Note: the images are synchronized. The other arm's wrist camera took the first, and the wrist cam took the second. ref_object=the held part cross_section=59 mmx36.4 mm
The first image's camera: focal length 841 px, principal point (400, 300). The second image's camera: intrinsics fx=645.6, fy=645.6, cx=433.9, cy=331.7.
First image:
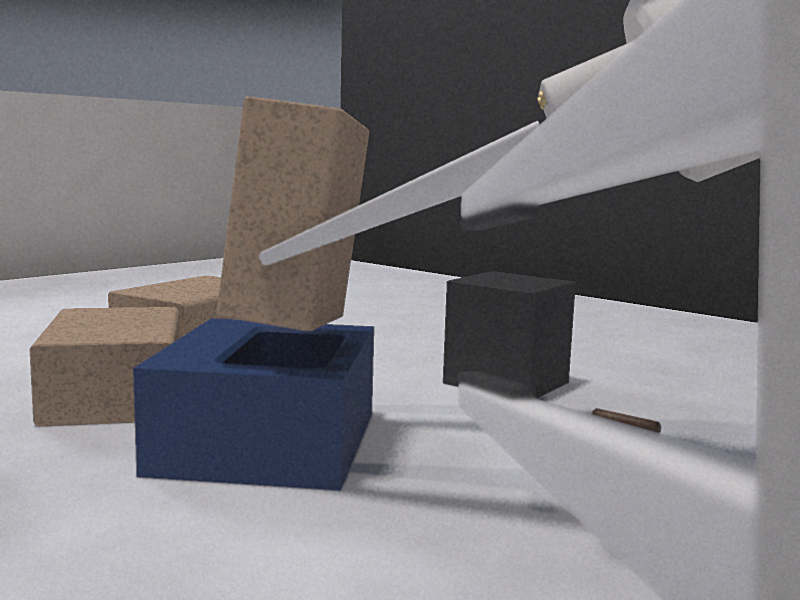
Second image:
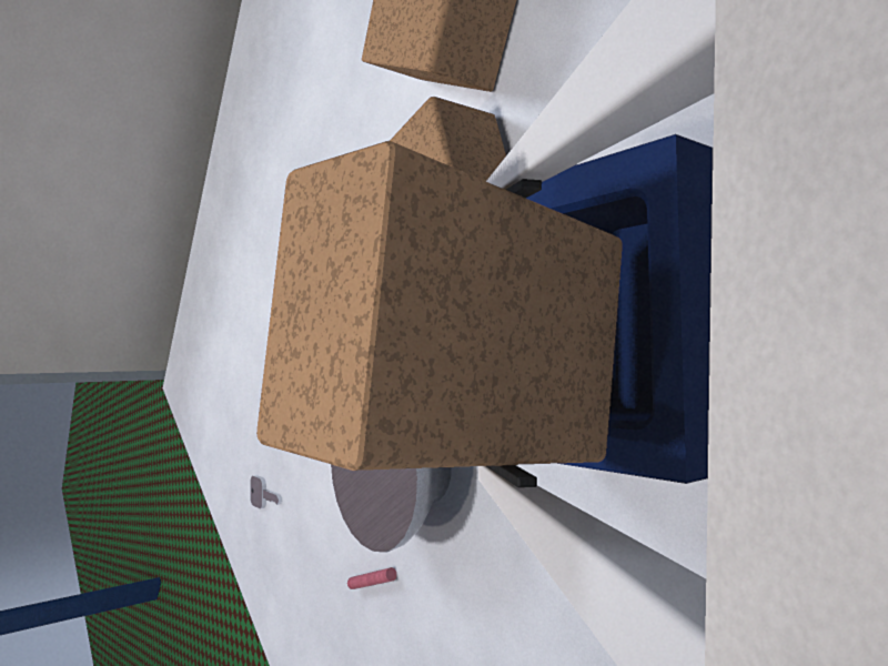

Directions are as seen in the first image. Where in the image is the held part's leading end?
(284, 316)

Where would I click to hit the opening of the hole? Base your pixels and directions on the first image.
(287, 345)

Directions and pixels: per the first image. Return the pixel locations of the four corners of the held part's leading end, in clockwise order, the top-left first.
(216, 315), (263, 304), (342, 317), (309, 331)

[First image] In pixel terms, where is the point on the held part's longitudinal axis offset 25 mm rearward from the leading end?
(292, 253)

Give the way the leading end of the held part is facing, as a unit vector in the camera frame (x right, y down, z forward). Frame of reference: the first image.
[-0.15, 0.99, 0.09]

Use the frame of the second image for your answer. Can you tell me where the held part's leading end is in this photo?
(557, 346)

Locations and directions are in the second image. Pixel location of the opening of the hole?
(586, 311)

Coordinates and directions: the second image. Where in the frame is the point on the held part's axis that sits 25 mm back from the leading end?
(498, 335)

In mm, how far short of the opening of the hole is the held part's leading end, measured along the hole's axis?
14.1 mm

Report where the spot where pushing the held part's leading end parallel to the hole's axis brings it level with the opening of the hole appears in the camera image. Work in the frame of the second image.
(589, 346)

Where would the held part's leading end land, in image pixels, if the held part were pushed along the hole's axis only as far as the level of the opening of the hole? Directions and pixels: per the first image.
(284, 351)

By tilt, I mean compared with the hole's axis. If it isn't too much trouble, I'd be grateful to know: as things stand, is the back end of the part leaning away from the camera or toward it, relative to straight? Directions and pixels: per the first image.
Away

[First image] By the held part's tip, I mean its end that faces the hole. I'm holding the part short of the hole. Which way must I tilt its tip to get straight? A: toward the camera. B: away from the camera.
B

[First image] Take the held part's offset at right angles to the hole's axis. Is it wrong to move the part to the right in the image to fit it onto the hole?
No

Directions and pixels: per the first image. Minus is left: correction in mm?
1.4 mm

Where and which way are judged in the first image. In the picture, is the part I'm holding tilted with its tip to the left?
Yes

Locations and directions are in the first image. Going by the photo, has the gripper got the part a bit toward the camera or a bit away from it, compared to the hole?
A bit toward the camera, 10.0 mm.

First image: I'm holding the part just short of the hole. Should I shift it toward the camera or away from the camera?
I should shift it away from the camera.

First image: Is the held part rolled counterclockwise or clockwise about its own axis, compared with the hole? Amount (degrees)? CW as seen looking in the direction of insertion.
3 degrees clockwise
